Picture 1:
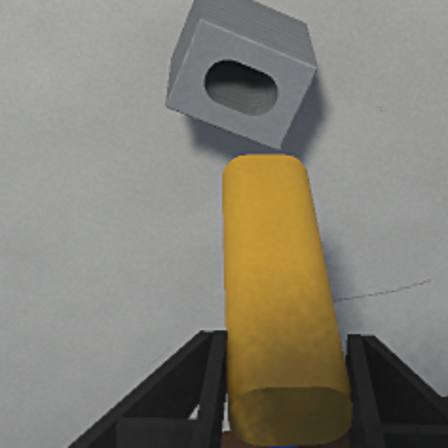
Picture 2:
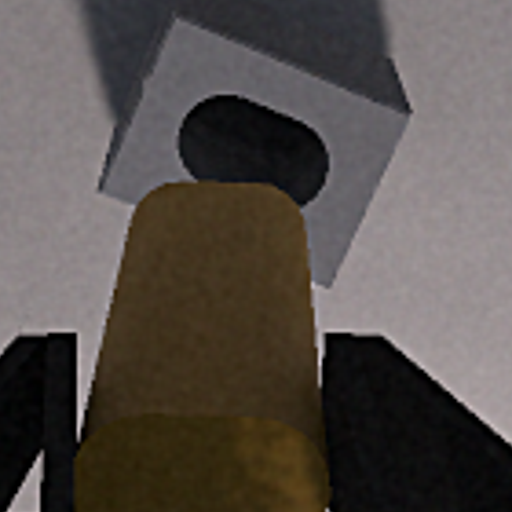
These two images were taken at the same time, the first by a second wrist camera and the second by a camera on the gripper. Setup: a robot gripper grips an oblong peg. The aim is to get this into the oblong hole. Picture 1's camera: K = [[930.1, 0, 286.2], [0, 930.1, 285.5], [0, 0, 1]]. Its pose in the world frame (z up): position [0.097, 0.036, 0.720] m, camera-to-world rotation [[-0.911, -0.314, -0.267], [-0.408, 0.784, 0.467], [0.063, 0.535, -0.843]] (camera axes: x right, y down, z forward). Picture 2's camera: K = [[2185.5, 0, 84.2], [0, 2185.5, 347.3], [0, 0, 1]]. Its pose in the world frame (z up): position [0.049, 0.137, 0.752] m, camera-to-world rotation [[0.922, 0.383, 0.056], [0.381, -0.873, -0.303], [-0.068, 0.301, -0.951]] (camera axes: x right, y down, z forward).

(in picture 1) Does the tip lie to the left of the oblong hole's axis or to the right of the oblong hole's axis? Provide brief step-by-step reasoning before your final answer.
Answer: Tip at (265, 178), oblong hole at (241, 88)
Gap along the axis ≈ 37.5 mm
Pushed straight in, it lands at (256, 96)
Its miss has a component of 15.0 px right
Scale that way ≈ 5.05 px/mm
Offset = 15.0 / 5.05 = 3.0 mm
Final answer: right
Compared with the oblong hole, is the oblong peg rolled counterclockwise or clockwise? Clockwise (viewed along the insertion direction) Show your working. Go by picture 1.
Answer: Across its tip, its midline runs from (222, 178) to (307, 178)
Matched to the oblong hole, that would run from (225, 164) to (303, 193)
So it's rolled about 22° counterclockwise
Final answer: counterclockwise
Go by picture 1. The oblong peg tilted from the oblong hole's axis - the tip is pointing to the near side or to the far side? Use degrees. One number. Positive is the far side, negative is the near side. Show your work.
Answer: Tip at (265, 178)
50 mm back along its center line: (286, 367)
If it were straight, that would be at (283, 361)
The difference has a component of 5.4 px to the far side
At about 6.67 px/mm, that's 5.4 / 6.67 = 0.8 mm
Its tail end leans asin(0.8 / 50) = 1° that way, so its tip points to the near side
Final answer: -1
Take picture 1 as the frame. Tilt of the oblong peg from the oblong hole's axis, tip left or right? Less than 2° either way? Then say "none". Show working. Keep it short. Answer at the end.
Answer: Tip at (265, 178)
50 mm back along its center line: (286, 367)
If it were straight, that would be at (283, 361)
The difference has a component of 2.5 px right
At about 8.36 px/mm, that's 2.5 / 8.36 = 0.3 mm
Its tail end leans asin(0.3 / 50) = 0° that way
Final answer: none
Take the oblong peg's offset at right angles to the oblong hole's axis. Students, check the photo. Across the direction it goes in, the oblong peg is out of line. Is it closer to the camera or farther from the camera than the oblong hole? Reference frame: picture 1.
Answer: Farther
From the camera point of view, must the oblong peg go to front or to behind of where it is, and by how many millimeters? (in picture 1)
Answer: To front, 1.9 mm
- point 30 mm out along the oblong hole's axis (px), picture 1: (245, 150)
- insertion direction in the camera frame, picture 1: [-0.06, -0.53, 0.84]
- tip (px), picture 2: (217, 234)
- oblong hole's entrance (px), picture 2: (253, 153)
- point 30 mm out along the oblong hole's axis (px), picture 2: (255, 231)
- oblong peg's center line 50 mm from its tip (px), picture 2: (203, 436)
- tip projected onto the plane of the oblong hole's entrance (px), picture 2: (221, 136)
